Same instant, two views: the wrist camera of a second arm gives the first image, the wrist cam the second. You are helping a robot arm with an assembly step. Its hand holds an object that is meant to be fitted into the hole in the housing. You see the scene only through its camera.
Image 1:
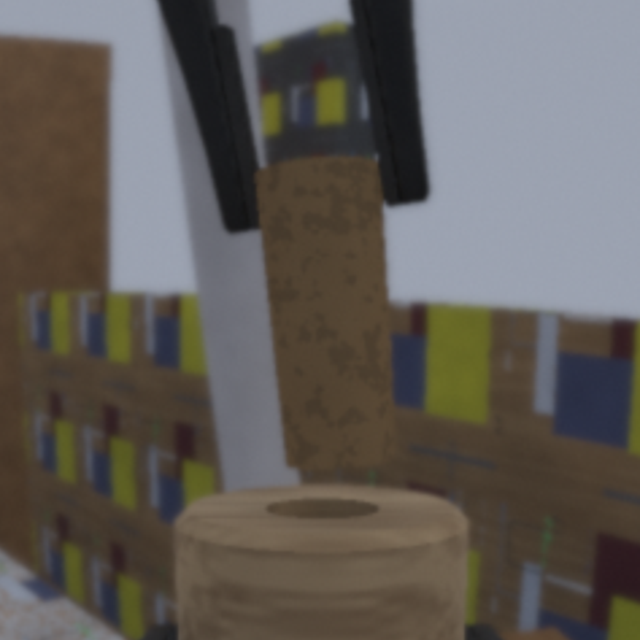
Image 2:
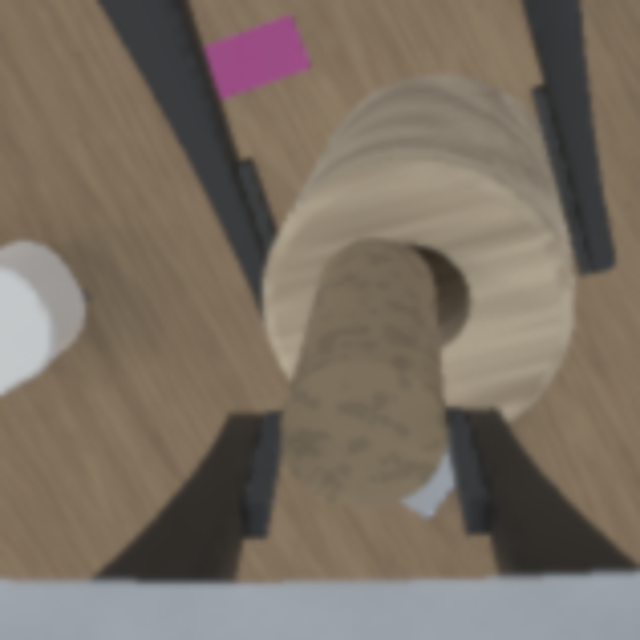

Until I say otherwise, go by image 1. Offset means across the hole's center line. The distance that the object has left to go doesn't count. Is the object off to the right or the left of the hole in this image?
The right

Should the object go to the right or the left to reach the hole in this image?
The left

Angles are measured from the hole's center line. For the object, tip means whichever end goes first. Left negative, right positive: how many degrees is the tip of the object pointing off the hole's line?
5°

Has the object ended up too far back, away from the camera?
No

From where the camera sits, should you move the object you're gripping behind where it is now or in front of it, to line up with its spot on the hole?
Behind

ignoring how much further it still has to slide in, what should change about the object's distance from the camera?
make it farther
